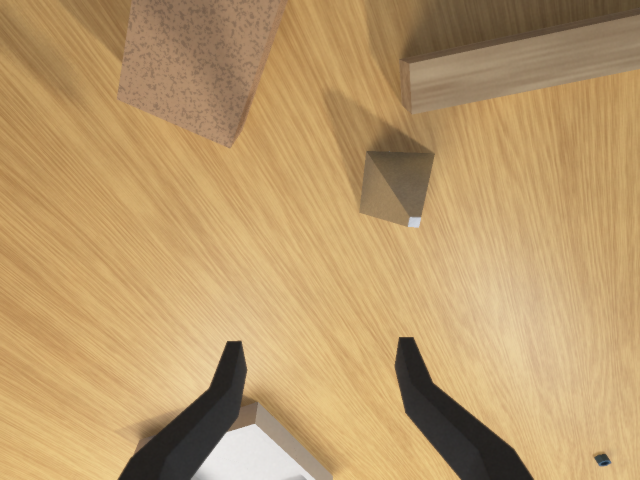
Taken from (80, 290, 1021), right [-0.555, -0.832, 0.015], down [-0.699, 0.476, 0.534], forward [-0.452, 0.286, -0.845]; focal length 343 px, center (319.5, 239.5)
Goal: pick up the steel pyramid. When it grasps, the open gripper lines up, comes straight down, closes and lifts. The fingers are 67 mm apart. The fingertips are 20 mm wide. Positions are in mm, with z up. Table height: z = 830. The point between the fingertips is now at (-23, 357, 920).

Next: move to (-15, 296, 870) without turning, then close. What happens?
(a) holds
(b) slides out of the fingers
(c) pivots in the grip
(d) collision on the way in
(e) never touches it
a

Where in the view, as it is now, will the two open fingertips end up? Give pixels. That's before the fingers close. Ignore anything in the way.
(344, 218) and (477, 216)

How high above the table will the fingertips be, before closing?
40 mm
